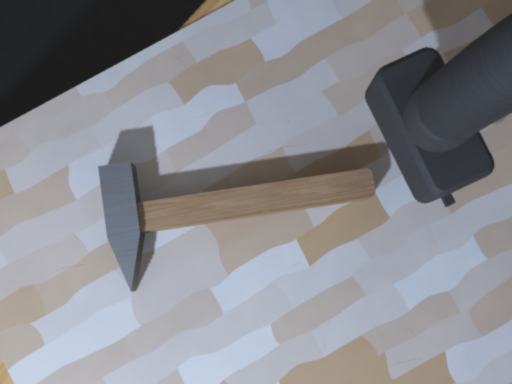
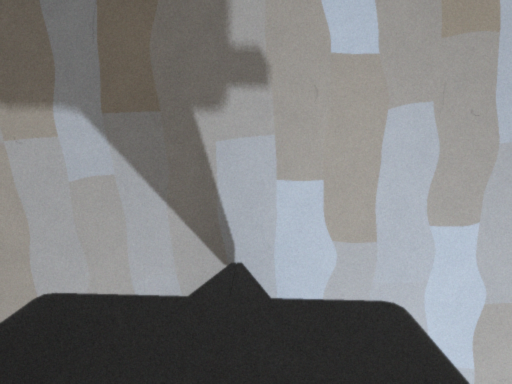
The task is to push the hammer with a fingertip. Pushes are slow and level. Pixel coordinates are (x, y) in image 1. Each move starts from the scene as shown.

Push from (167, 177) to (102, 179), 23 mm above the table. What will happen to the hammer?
It slides, and turns counterclockwise by about 30° (seen from above).

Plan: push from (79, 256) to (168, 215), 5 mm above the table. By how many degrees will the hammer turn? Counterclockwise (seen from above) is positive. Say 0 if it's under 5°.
27

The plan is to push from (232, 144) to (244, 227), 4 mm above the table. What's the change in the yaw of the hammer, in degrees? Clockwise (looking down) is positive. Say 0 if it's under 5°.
24

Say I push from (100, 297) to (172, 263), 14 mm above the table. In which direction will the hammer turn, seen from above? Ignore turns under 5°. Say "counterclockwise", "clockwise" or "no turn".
counterclockwise

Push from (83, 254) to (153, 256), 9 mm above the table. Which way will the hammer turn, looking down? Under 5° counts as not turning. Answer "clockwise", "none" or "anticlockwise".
anticlockwise

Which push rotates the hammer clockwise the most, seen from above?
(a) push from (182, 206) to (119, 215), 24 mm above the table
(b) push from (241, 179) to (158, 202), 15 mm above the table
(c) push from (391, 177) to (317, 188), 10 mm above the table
(b)
